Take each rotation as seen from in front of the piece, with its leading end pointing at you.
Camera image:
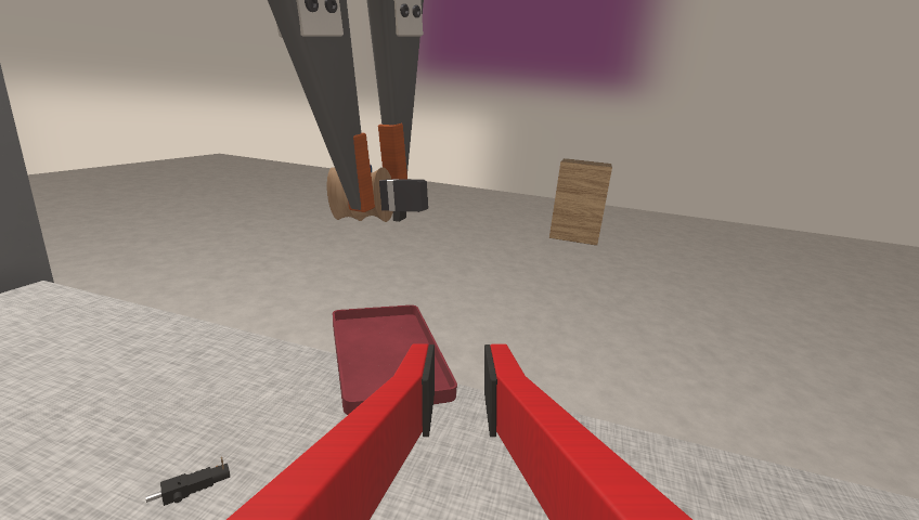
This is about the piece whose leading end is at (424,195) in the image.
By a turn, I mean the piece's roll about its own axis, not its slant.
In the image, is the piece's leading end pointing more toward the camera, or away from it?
toward

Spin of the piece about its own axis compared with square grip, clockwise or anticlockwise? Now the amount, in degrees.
clockwise, 9°
